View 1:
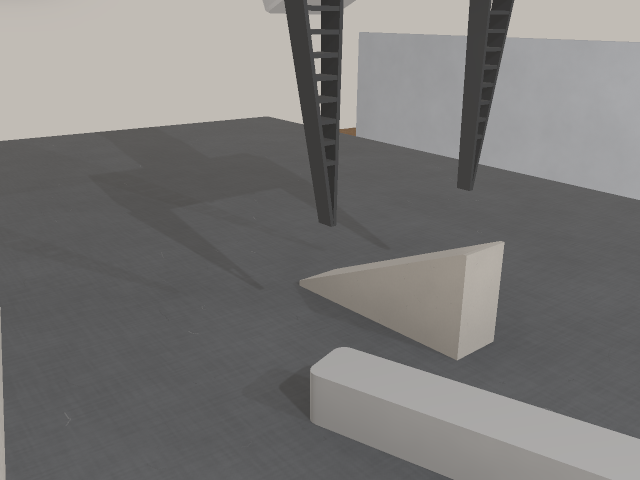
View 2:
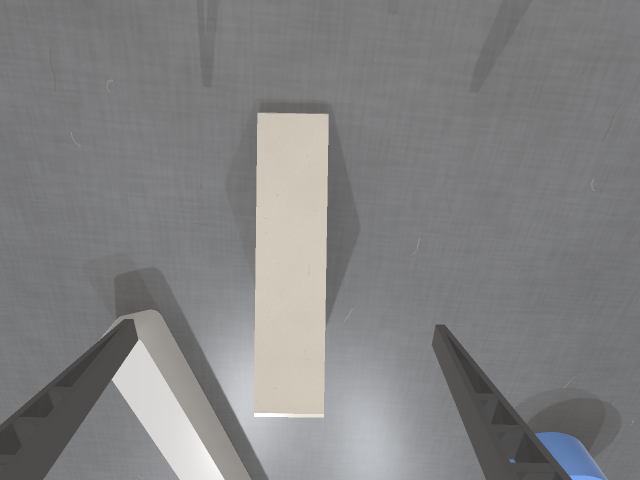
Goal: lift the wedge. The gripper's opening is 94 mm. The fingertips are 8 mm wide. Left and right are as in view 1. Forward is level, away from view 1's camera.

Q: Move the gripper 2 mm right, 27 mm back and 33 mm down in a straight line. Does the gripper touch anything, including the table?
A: No.
